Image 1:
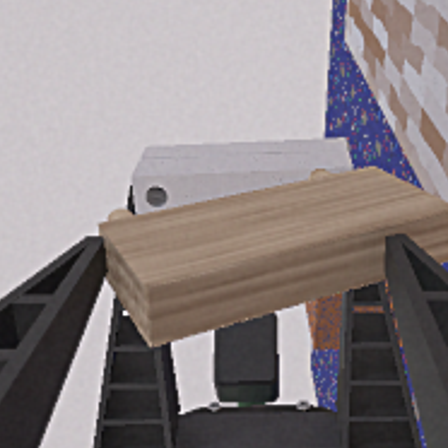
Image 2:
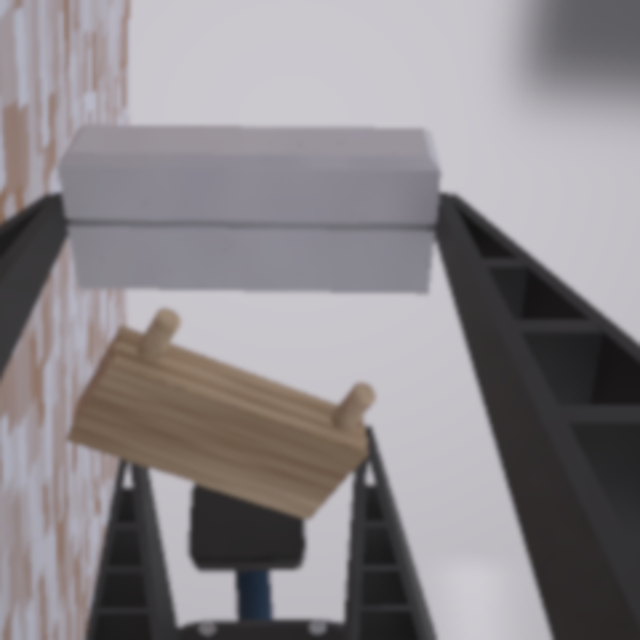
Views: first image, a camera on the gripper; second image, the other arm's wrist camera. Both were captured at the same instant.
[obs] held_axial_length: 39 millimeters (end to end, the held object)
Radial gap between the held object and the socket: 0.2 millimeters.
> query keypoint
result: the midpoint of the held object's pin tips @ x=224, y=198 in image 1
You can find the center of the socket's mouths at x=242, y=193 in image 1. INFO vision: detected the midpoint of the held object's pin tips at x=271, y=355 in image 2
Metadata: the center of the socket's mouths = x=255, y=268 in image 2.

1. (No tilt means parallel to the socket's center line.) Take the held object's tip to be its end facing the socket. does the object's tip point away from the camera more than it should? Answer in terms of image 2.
no
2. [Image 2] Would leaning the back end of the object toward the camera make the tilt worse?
No
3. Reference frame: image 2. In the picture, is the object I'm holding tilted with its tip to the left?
No
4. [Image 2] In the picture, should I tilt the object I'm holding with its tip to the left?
Yes
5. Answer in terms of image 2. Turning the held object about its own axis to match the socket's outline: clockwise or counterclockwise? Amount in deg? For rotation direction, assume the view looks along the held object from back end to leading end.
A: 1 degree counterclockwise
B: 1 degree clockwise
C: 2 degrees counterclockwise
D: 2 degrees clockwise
C
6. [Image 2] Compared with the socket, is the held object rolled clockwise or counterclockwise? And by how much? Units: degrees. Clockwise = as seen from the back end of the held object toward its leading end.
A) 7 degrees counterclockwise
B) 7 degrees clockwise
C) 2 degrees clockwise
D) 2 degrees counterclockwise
C
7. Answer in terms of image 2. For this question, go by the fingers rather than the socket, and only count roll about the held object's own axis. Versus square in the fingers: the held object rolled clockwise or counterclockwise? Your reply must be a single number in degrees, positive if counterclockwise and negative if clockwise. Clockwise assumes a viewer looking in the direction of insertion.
0
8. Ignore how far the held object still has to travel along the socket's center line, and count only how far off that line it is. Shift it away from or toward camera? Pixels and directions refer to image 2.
Toward
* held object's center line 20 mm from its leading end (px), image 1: x=267, y=232
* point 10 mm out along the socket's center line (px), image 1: x=241, y=209
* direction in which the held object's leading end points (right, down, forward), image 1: [-0.46, -0.33, 0.82]
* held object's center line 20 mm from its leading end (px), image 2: x=229, y=413
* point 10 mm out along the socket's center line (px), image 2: x=256, y=312
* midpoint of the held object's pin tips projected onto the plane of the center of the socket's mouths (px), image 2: x=268, y=222
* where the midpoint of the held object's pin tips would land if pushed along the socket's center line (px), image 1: x=233, y=145
